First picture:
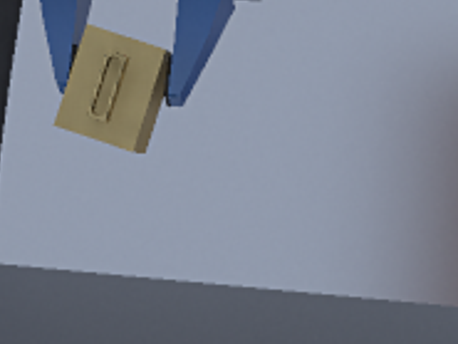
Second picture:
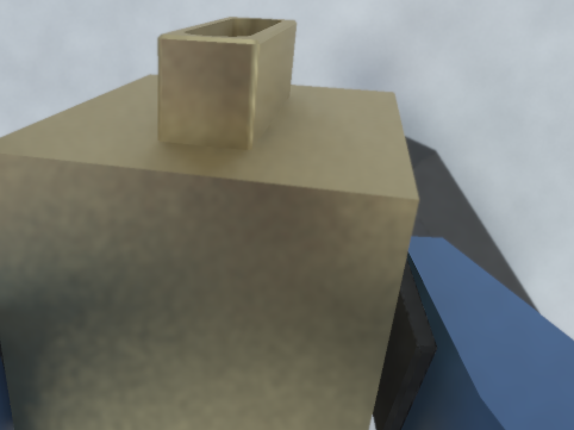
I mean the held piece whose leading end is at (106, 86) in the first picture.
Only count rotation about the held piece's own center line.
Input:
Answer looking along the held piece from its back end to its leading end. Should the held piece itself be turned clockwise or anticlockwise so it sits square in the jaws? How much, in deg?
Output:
Clockwise, 12°
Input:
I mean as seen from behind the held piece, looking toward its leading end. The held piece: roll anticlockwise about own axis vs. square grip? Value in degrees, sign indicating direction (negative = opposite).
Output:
12
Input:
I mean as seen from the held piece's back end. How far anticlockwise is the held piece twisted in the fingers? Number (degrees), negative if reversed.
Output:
12
